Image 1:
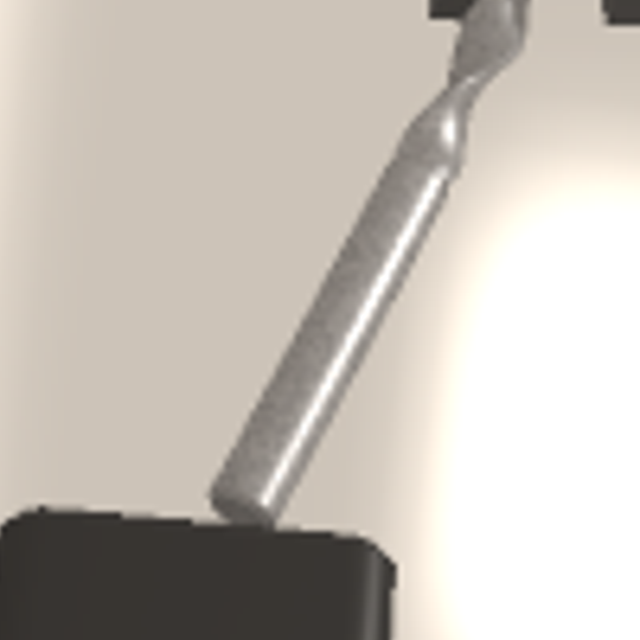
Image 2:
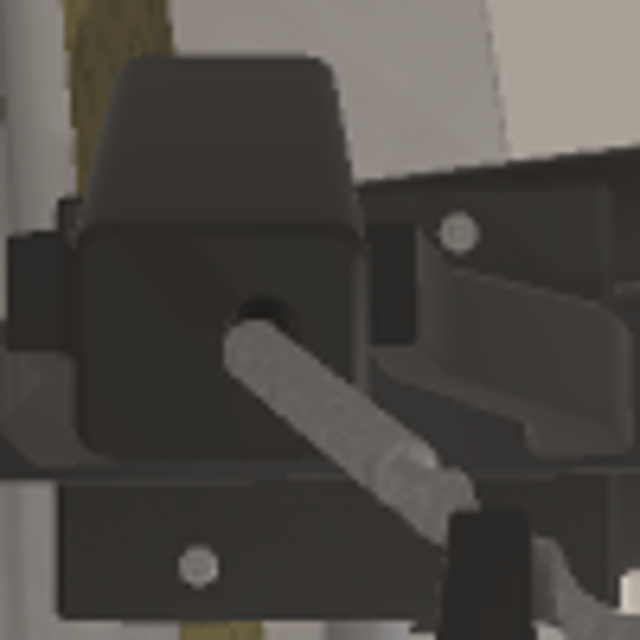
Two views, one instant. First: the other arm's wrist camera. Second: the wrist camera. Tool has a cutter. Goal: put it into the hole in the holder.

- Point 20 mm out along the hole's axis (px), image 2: (266, 415)
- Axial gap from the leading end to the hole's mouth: 5.6 mm
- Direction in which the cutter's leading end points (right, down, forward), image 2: [-0.44, -0.23, 0.87]
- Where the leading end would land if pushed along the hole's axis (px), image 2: (249, 325)
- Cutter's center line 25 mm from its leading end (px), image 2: (384, 456)
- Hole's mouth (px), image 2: (263, 327)
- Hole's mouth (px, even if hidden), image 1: (249, 595)
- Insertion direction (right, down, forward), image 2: [-0.08, -0.24, 0.97]
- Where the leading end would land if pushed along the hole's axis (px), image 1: (231, 594)
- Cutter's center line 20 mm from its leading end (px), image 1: (366, 277)
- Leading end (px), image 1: (238, 515)
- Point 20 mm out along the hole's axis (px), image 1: (272, 321)
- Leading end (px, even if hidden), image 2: (249, 347)
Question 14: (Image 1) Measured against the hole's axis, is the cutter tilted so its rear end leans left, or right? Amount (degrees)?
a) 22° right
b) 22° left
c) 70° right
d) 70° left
a
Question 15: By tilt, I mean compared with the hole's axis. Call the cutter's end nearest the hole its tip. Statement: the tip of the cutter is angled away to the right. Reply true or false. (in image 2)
false
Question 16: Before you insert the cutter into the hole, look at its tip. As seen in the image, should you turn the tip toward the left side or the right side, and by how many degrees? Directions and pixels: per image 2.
The right side, 22 degrees
